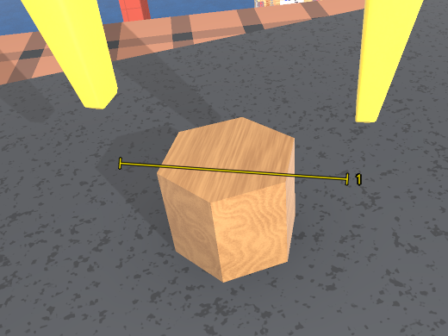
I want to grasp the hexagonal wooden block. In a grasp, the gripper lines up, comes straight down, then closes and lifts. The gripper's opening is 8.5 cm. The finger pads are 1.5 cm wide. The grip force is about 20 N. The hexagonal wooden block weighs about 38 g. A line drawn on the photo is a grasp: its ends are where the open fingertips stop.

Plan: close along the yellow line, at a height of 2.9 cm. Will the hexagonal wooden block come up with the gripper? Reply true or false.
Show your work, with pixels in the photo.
Open fingertips: (120, 163) and (347, 179)
Way in: clear.
The fingers overlap it by 0.9 cm from their tips.
Width at the pads: 4.2 cm
Once gripped, the pads press on it head-on.
Weight: about 38 g
Center of mass: (233, 196), 0.2 cm horizontally from the middle of where it's gripped
The pads can hold that.
Answer: true
